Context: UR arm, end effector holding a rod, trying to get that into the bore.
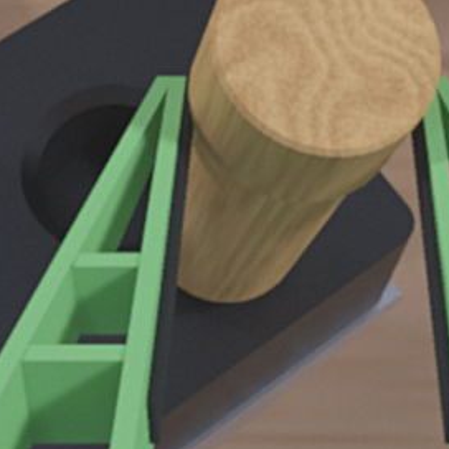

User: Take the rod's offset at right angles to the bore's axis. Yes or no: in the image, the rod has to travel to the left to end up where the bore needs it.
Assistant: Yes
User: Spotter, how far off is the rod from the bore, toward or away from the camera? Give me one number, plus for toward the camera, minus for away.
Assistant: +10.2 mm
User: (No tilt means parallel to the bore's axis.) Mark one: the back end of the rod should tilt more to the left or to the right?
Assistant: left
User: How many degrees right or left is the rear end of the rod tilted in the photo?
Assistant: 8° right.
